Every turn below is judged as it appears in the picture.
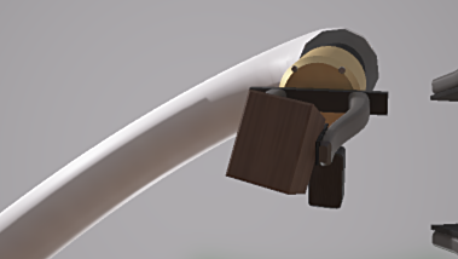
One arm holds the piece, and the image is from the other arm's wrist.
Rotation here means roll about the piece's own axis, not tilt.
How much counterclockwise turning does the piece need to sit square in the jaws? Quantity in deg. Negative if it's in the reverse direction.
11
